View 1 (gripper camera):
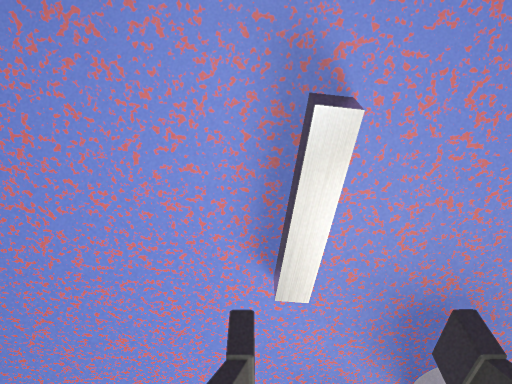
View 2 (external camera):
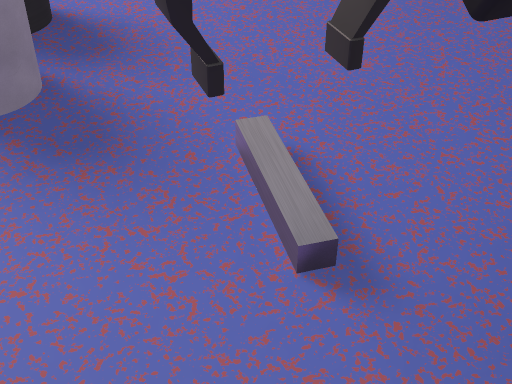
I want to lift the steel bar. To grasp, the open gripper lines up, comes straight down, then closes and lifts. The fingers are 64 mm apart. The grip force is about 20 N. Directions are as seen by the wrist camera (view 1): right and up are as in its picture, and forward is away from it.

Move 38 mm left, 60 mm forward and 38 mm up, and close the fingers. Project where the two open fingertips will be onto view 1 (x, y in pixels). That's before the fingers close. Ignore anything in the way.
[183, 211] and [304, 210]

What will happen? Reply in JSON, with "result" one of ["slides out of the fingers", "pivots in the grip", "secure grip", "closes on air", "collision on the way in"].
{"result": "collision on the way in"}
